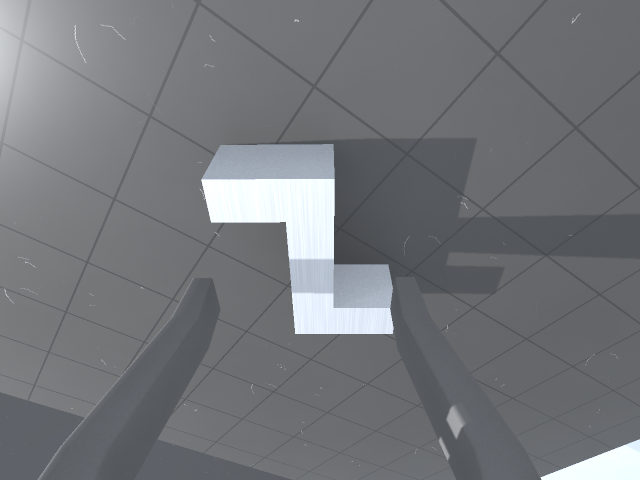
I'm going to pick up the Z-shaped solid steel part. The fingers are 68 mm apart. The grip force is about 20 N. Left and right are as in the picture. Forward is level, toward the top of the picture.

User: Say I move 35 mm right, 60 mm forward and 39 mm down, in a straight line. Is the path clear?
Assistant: No

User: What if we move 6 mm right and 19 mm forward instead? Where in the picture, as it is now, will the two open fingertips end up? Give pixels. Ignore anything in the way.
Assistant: [225, 256] and [416, 255]

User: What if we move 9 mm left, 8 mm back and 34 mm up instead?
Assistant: [170, 384] and [376, 385]
